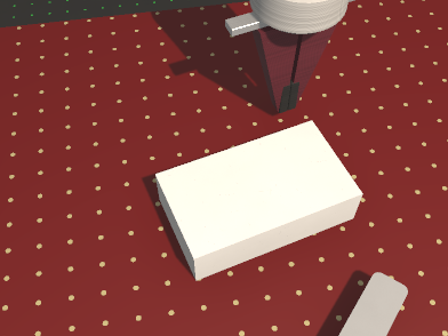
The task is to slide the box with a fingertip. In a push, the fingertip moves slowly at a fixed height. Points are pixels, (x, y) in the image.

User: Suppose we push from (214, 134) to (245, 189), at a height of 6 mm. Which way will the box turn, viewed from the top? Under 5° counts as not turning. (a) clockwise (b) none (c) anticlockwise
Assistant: b
